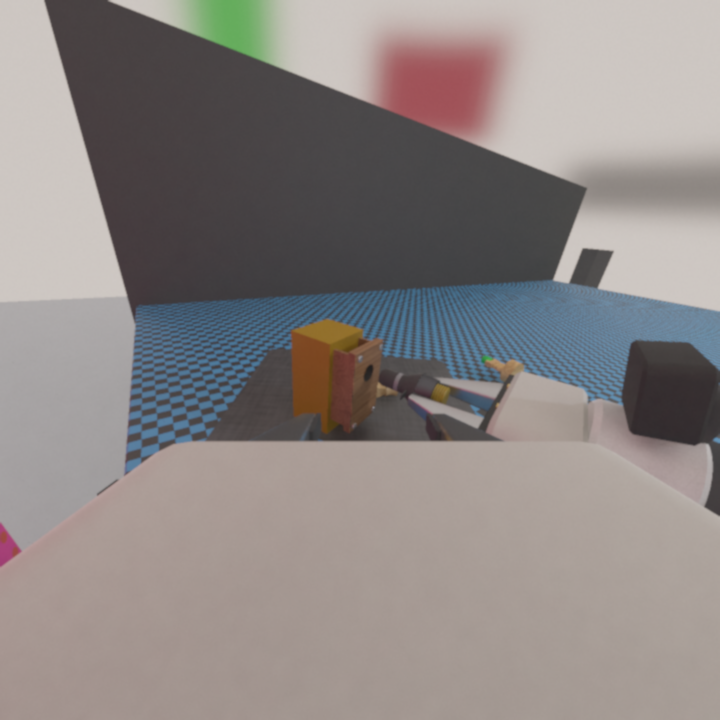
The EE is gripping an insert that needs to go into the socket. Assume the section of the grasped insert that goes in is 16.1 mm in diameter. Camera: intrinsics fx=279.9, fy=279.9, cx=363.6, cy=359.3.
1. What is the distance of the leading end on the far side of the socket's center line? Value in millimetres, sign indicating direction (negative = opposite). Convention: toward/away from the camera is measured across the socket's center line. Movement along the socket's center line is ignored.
+6.5
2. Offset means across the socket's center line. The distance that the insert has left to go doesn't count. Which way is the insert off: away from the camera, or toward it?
away
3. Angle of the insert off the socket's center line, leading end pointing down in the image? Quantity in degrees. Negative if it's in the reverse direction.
0
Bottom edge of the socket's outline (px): (365, 381)
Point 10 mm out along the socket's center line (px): (378, 376)
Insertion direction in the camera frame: [-0.84, -0.30, 0.46]
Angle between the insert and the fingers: 4°
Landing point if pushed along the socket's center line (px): (372, 372)
